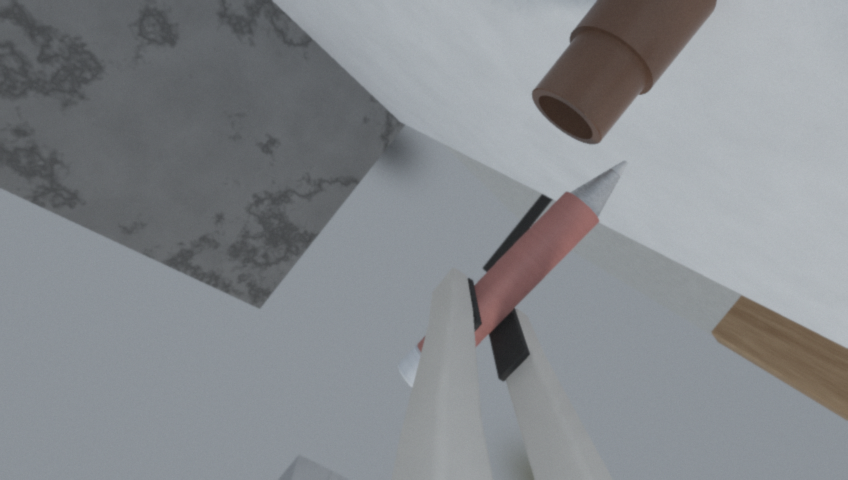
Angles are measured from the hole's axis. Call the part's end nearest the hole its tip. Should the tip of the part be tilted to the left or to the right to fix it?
The tip should be tilted to the left.

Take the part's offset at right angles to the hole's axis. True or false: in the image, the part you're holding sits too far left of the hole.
False

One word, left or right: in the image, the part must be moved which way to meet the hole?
left

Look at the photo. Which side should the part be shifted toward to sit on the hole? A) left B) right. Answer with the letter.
A
